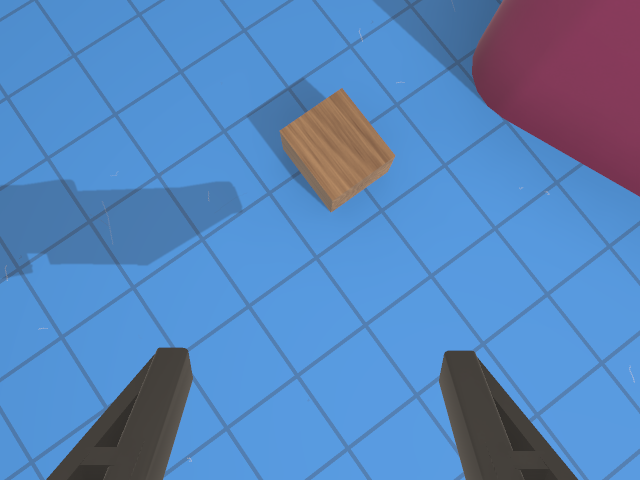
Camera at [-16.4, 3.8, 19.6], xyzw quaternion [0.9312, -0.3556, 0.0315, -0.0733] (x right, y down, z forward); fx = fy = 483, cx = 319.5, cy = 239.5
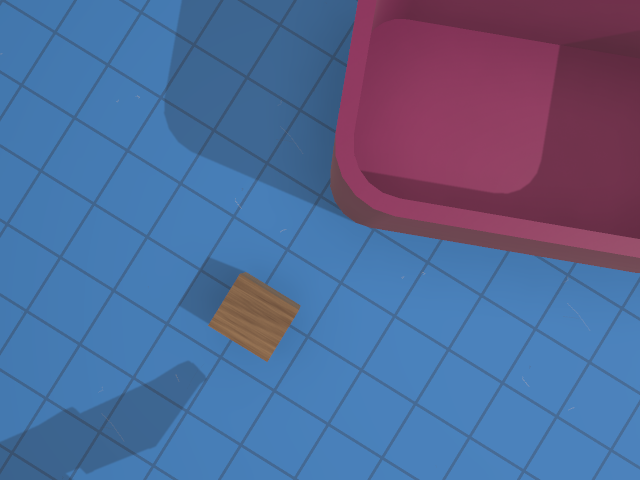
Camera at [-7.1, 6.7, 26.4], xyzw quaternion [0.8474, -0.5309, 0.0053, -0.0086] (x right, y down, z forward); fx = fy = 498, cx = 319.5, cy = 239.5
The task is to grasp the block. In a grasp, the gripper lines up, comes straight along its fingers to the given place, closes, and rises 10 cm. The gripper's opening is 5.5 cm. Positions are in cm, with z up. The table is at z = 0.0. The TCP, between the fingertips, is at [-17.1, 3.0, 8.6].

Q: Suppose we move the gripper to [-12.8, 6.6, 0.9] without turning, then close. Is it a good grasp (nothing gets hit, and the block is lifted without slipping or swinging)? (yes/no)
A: no

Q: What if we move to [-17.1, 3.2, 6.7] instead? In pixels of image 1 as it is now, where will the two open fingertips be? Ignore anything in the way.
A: [205, 350] and [416, 352]
